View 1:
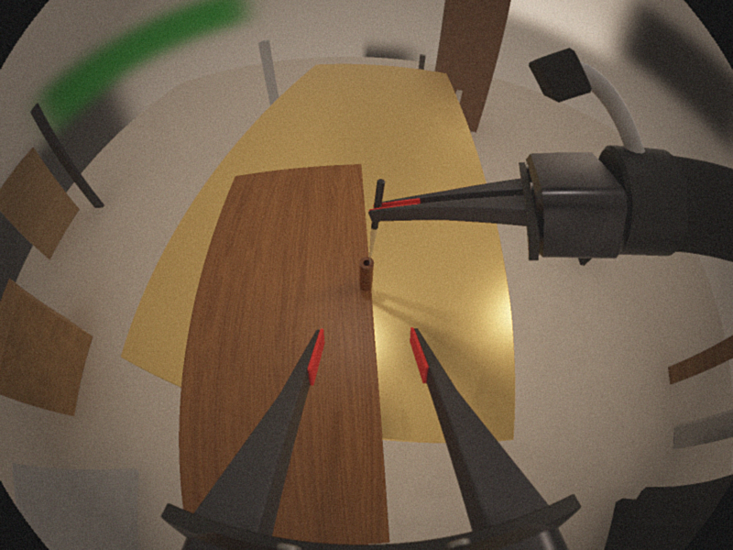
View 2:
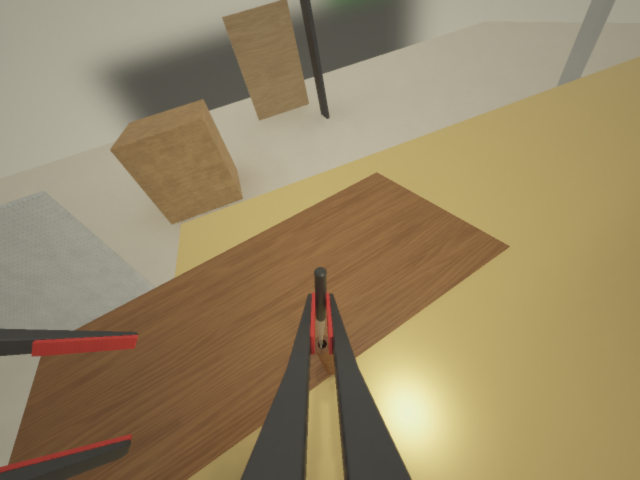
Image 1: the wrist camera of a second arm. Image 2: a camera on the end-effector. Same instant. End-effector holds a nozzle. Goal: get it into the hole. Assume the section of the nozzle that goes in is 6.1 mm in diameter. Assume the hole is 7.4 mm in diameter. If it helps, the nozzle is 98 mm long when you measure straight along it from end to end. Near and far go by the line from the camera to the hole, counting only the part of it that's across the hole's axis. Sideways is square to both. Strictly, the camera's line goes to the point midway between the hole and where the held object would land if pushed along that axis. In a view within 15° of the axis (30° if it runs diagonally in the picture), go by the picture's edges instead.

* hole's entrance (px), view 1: [366, 262]
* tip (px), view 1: [369, 264]
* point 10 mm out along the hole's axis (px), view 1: [366, 257]
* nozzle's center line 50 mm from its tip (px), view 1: [374, 226]
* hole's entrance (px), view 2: [322, 344]
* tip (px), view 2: [321, 347]
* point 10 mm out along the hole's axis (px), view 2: [319, 338]
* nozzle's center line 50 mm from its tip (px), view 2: [320, 316]
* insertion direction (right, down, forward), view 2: [0.20, 0.69, 0.70]
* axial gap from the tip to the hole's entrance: 1 mm
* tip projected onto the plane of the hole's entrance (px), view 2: [321, 348]
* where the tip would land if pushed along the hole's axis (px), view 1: [369, 264]
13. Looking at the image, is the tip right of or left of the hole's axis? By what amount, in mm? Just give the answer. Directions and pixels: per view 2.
left, 2 mm
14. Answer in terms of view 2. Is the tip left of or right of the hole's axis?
left
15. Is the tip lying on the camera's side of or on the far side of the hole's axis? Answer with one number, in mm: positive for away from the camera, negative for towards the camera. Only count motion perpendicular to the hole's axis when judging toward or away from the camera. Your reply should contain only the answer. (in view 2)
-3
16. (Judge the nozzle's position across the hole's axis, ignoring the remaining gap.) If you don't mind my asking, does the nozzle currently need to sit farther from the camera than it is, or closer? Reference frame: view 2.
farther
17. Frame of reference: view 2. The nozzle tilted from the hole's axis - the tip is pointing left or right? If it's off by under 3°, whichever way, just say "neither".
left
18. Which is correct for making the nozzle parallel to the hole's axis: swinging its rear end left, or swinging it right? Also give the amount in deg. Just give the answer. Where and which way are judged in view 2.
left, 10°
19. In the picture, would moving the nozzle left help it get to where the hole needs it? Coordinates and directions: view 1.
Yes
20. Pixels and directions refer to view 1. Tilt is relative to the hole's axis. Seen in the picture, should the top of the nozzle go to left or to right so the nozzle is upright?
left
